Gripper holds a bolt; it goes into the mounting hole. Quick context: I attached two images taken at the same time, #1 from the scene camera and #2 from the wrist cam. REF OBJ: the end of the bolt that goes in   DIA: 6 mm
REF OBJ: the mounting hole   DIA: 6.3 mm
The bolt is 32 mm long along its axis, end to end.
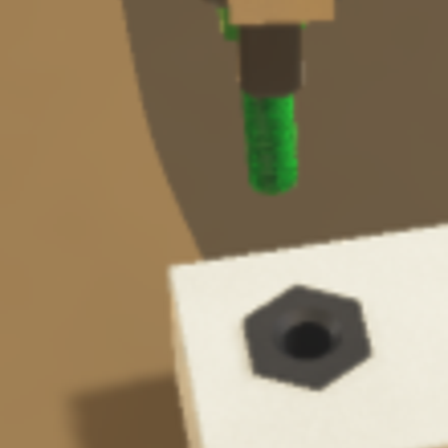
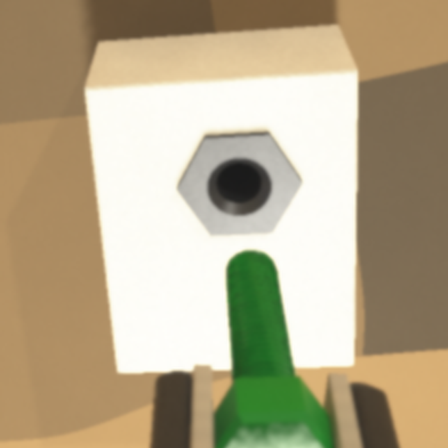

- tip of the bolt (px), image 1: (273,178)
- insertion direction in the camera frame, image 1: [-0.05, 0.77, 0.64]
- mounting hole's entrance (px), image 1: (307,333)
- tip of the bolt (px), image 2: (251,271)
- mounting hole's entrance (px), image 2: (239,187)
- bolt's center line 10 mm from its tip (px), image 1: (268,118)
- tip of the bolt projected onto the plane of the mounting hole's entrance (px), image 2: (241,164)
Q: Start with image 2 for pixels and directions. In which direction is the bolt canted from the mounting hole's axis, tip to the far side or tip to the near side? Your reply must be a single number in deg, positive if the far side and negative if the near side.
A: 1
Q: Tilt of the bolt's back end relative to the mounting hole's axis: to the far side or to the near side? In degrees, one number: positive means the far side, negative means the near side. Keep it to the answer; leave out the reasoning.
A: -1
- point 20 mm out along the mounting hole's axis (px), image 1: (303,224)
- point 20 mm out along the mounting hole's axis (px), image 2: (245,260)
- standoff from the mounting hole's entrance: 0.0283 m
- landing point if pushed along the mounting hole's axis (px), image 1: (279,335)
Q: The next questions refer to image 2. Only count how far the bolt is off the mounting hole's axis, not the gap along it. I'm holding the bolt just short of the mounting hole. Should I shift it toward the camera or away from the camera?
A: I should shift it away from the camera.
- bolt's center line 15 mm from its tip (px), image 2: (260,348)
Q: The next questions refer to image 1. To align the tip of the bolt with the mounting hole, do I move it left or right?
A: right
